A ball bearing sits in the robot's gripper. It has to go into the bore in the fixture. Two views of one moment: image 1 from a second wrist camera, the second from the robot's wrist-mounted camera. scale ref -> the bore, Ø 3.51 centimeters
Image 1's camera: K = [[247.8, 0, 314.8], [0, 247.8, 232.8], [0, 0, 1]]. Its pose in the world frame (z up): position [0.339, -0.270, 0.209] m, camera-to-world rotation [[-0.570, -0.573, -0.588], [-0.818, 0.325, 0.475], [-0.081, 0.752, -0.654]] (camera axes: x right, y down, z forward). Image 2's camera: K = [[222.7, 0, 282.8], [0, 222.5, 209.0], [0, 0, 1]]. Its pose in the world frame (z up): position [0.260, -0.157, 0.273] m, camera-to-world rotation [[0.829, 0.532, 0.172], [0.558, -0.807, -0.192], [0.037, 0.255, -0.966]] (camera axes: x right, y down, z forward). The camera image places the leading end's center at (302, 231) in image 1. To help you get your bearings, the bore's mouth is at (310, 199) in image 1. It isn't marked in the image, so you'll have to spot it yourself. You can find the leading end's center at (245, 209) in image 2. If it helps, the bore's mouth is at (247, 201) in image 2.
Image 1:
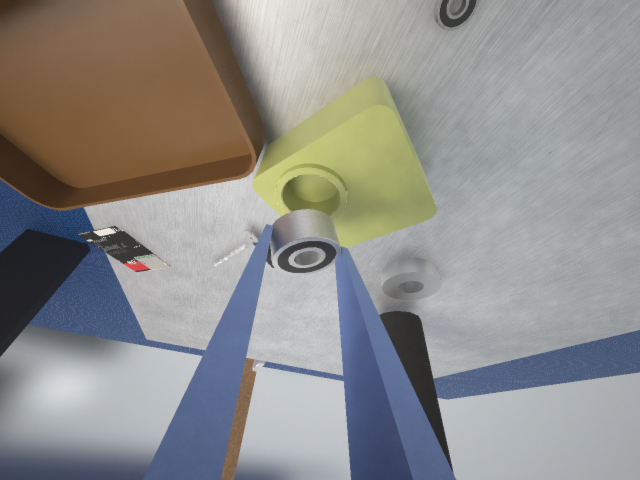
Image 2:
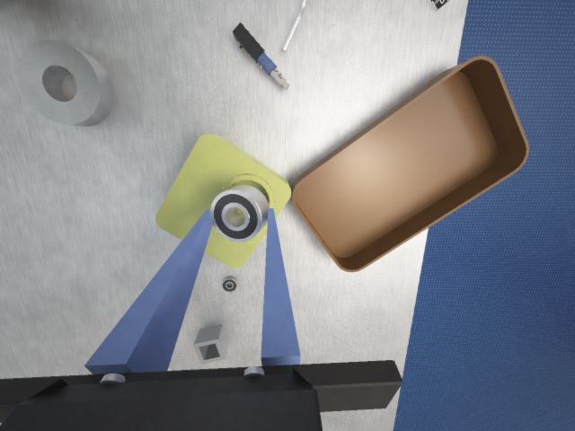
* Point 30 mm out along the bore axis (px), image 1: (305, 236)
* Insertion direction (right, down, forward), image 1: [0.08, -0.75, 0.65]
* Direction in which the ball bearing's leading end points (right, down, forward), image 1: [-0.18, -0.79, 0.59]
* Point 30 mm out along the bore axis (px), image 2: (242, 211)
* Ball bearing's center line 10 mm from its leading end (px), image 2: (239, 213)
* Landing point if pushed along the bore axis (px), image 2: (249, 201)
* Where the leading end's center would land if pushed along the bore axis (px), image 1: (307, 198)

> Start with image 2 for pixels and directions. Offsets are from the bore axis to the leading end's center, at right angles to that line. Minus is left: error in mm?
2.1 mm

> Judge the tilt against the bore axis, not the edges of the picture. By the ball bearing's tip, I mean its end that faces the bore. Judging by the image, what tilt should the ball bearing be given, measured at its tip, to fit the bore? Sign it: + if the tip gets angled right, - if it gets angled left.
-15°

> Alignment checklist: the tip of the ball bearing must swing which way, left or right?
left

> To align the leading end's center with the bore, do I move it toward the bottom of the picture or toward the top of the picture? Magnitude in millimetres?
0.5 mm down

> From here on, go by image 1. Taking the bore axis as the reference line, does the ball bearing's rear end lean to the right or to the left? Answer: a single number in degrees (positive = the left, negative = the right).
-15

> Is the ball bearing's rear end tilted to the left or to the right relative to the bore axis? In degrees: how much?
15° right
